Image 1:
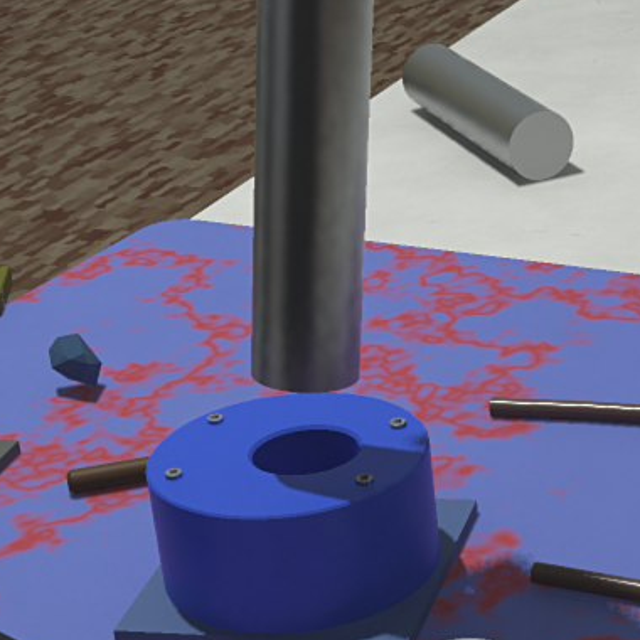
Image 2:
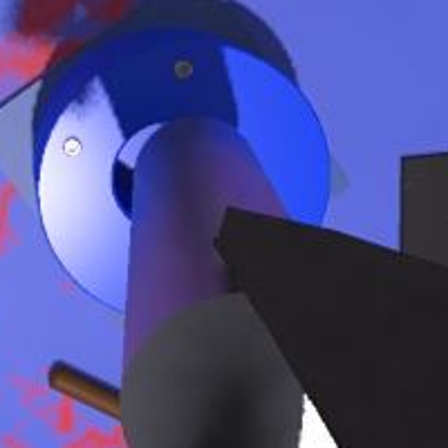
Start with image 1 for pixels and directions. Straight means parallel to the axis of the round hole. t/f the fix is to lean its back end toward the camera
true

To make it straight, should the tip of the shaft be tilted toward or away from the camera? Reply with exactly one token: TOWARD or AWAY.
AWAY

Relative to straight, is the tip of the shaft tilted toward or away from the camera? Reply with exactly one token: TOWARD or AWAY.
TOWARD

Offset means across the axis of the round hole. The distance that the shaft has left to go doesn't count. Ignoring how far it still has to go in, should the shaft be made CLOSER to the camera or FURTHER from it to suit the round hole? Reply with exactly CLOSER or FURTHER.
FURTHER

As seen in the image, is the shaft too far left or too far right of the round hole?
Too far right

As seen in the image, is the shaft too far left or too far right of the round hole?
Too far right

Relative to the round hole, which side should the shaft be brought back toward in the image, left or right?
Left

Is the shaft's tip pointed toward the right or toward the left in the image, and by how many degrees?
Toward the left, 8°

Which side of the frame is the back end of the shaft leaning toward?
Right

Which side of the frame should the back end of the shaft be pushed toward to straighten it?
Left
